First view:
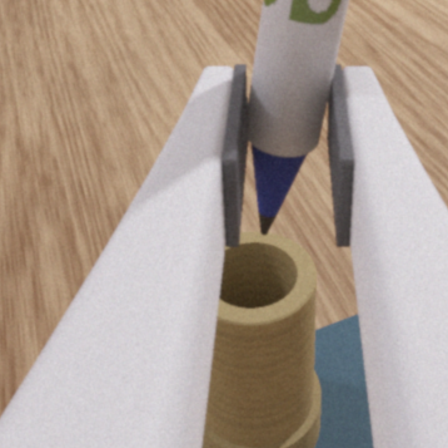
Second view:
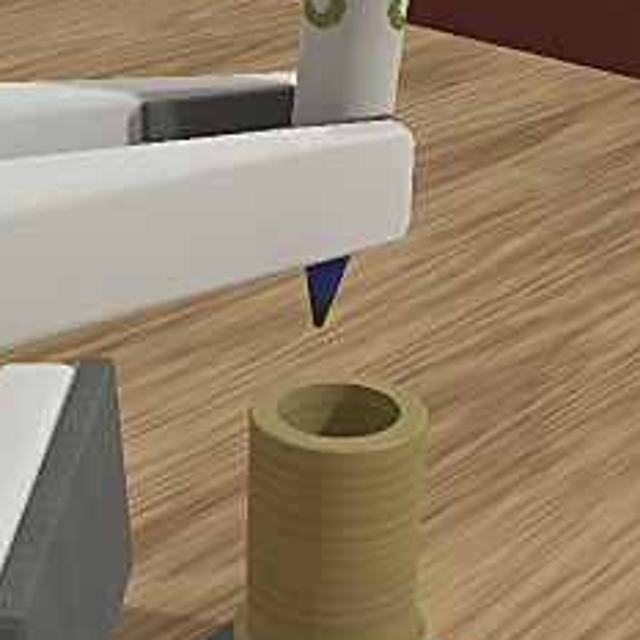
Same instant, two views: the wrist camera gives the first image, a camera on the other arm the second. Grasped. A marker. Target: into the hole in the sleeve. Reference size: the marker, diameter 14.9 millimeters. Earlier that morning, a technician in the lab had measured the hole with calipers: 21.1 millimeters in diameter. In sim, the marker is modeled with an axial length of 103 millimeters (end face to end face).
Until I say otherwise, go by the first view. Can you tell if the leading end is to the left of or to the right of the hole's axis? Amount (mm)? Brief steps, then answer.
Leading end at (264, 232), hole at (252, 273)
Gap along the axis ≈ 17.8 mm
Pushed straight in, it lands at (265, 293)
Its miss has a component of 12.1 px right
Scale that way ≈ 4.36 px/mm
Offset = 12.1 / 4.36 = 2.8 mm
So: right, 2.8 mm
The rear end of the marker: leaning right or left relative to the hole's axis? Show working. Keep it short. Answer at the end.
Leading end at (264, 232)
50 mm back along its center line: (302, 21)
If it were straight, that would be at (259, 17)
The difference has a component of 42.3 px right
At about 5.56 px/mm, that's 42.3 / 5.56 = 7.6 mm
Its rear end leans asin(7.6 / 50) = 9° that way, so its leading end points left
So: right
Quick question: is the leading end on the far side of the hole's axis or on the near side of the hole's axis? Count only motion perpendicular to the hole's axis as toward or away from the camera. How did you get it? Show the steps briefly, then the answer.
The first view: leading end at (264, 232), hole at (252, 273)
The second view: leading end at (318, 325), hole at (338, 409)
Let g be the gap along the axis, d the offset away from the first view's camera, and s the offset to the right in the first view
s ≈ 2.8 mm
In the first view it looks 8.2 mm out along the axis: 0.71 g + 0.7 d - 0.01 s = 8.2
In the second view it looks -3.8 mm across the axis (right is positive): 0.83 d + 0.56 s = -3.8
Solving: g = 18.0 mm, d = -6.5 mm
So: near side
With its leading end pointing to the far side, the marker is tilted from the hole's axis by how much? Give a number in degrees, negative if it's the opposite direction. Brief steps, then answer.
If it were straight, the marker would be seen about 49° from end-on
It's seen about 48° from end-on
Its rear end leans 49 - 48 = 1° to the near side, so its leading end points to the far side
So: 1
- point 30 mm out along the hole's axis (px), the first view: (249, 168)
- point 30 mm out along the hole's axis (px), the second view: (345, 242)
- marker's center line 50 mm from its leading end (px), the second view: (351, 37)
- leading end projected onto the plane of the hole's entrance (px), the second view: (314, 424)
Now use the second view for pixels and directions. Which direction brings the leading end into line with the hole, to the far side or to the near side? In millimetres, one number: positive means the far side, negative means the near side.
5.9
